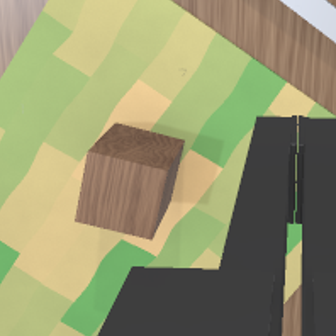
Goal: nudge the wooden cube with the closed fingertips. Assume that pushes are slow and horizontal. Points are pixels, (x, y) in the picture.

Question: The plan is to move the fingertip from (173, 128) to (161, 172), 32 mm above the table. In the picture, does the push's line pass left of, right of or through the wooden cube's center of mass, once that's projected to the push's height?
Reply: Right of it

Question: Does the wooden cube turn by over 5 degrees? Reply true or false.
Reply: true
